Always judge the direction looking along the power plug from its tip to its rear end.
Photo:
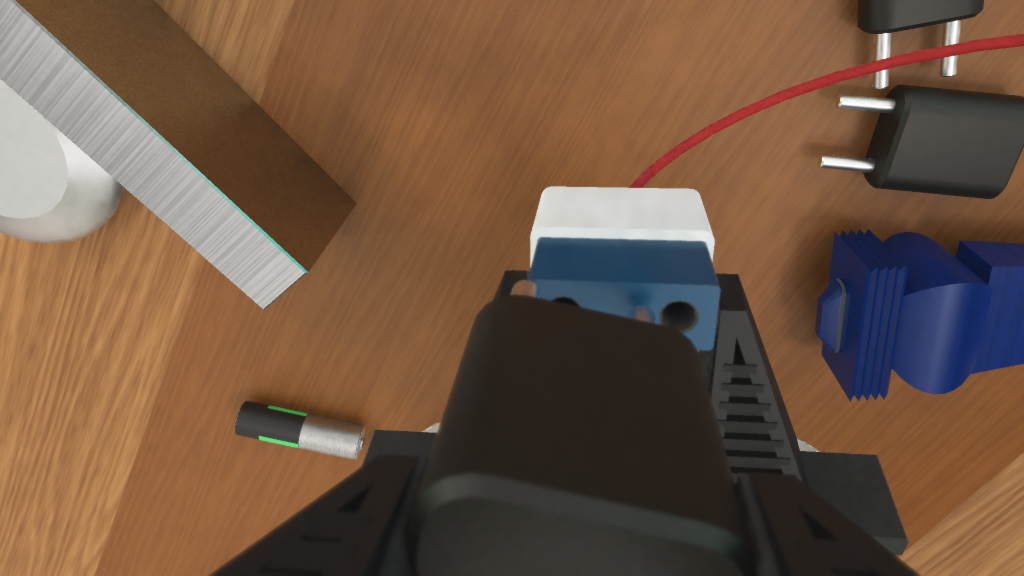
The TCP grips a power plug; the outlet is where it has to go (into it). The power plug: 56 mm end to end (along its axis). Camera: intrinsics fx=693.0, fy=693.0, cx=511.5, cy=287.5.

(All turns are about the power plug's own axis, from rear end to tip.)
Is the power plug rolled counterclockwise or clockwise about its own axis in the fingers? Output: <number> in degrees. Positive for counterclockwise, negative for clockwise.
12
